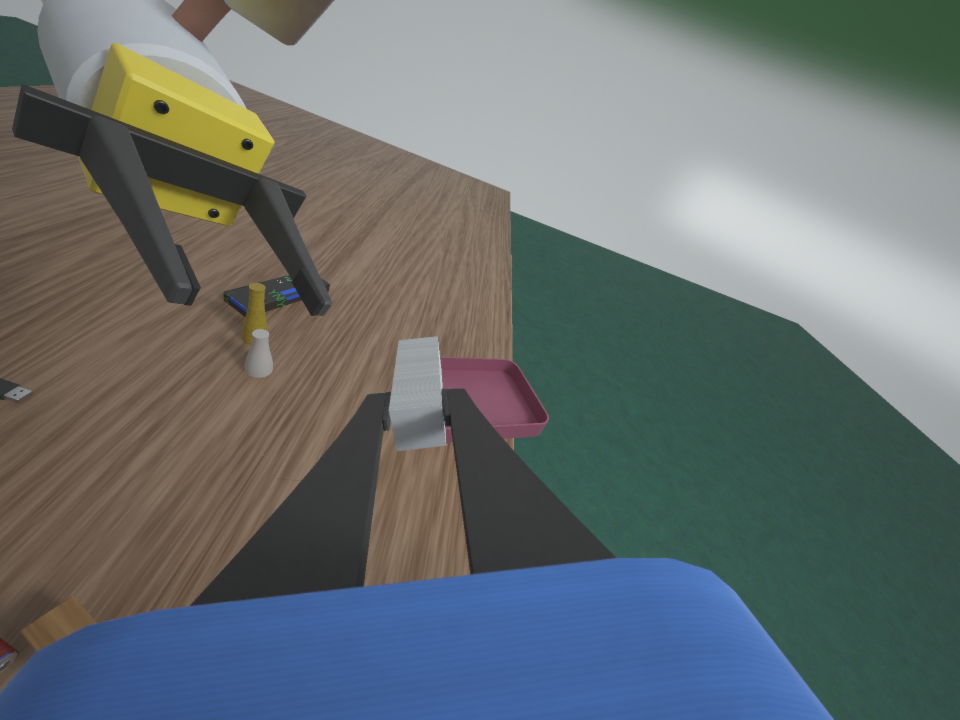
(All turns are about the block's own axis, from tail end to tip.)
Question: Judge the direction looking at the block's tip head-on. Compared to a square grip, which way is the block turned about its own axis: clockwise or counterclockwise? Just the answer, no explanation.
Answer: Clockwise
